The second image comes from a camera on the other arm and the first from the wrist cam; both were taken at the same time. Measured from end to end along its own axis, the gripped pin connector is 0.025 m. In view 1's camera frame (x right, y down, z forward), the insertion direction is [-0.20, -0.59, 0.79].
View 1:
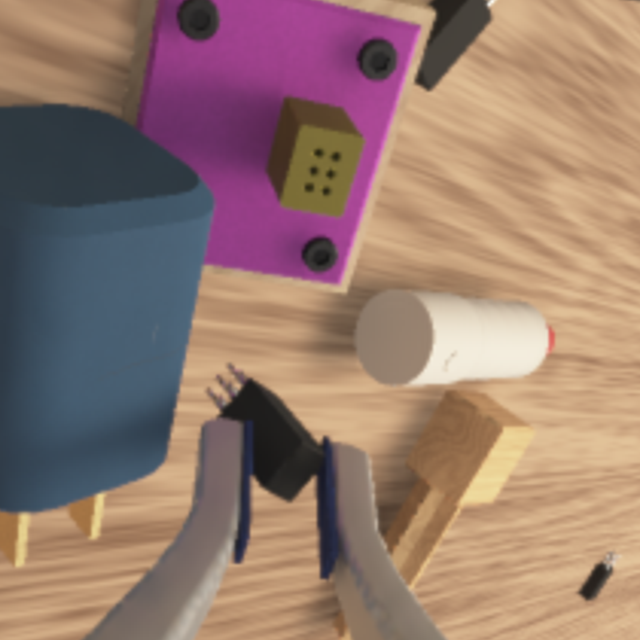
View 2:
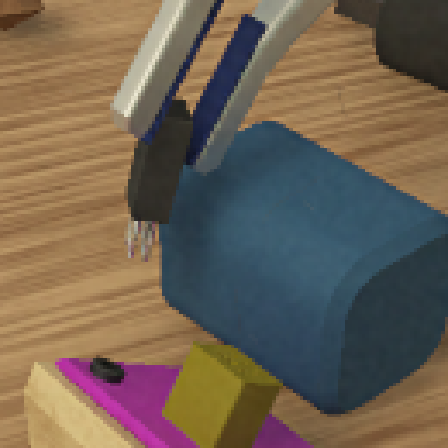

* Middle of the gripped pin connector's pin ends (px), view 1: [223, 381]
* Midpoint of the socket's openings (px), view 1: [322, 172]
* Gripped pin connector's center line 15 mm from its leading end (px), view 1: [266, 434]
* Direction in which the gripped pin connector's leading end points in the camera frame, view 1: [-0.46, -0.54, 0.70]
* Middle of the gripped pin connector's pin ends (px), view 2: [135, 250]
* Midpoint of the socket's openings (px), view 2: [238, 363]
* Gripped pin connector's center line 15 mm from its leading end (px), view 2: [156, 167]
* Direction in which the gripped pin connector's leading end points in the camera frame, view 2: [-0.24, 0.74, 0.63]
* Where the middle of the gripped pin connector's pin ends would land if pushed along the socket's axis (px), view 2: [130, 262]
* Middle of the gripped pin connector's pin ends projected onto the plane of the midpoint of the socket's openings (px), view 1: [222, 373]

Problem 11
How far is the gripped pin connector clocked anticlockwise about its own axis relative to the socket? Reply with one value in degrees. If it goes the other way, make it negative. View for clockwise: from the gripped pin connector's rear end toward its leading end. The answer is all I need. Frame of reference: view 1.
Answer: -30

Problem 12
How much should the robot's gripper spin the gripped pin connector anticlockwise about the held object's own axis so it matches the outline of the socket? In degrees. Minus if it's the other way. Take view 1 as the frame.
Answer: 30

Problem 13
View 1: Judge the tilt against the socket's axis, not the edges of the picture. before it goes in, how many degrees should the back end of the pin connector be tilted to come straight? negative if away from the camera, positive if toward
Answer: +5°

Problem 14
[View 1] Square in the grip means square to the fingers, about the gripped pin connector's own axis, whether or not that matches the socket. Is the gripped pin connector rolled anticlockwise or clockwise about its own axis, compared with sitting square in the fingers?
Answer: Clockwise

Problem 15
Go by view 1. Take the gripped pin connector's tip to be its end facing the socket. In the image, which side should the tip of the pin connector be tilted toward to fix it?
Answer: Right

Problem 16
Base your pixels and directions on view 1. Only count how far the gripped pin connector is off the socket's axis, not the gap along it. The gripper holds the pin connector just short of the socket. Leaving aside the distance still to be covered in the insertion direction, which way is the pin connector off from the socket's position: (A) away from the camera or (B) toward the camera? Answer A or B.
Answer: A

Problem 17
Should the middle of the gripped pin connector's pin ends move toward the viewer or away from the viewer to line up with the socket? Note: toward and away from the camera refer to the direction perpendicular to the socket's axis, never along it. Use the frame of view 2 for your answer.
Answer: Toward
